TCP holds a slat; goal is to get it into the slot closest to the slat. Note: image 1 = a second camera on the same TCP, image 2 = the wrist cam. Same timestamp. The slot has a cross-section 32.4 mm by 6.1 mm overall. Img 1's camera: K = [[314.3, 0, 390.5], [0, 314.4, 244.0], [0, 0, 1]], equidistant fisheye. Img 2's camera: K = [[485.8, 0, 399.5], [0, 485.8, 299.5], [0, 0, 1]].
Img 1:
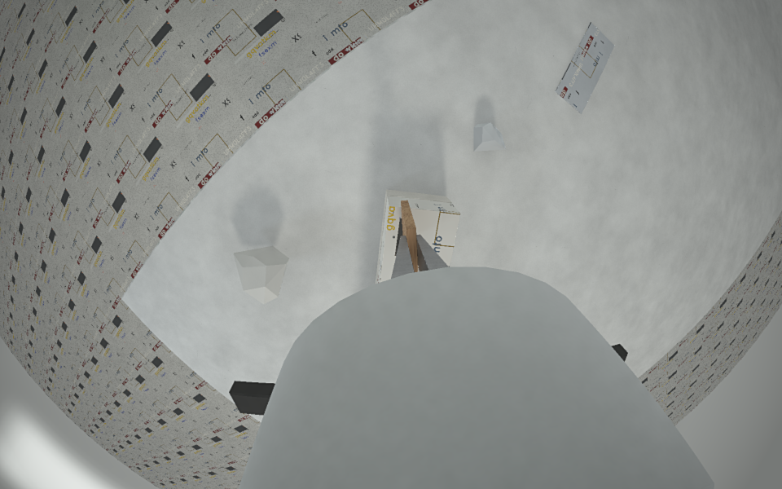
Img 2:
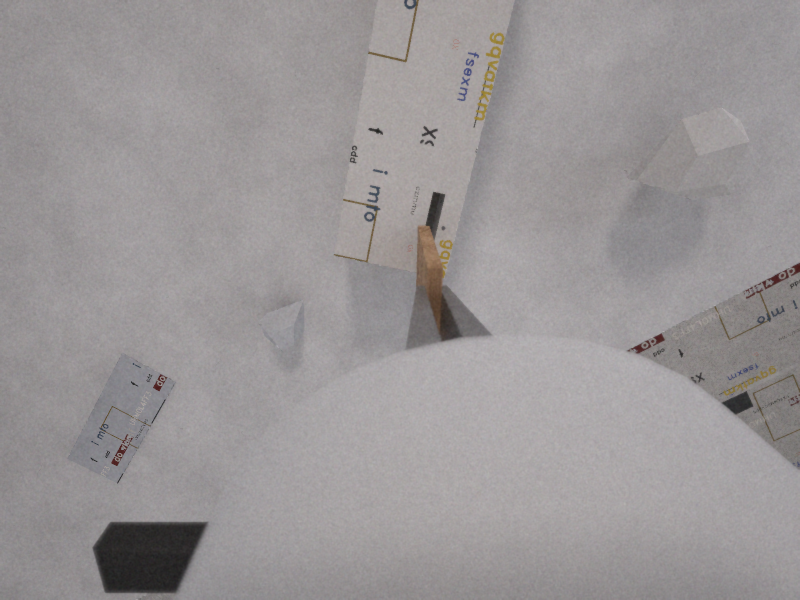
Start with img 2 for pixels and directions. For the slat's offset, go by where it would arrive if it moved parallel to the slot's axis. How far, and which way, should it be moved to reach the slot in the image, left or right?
4.4 mm right

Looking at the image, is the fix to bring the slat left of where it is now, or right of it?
The fix is to bring it right.

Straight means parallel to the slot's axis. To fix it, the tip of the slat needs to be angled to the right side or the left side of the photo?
It needs to be angled to the right side.

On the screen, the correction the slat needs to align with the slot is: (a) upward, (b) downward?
(a) upward

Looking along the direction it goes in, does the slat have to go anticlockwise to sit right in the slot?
No

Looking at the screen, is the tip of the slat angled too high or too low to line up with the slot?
Too high

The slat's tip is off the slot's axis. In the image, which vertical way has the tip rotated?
Up
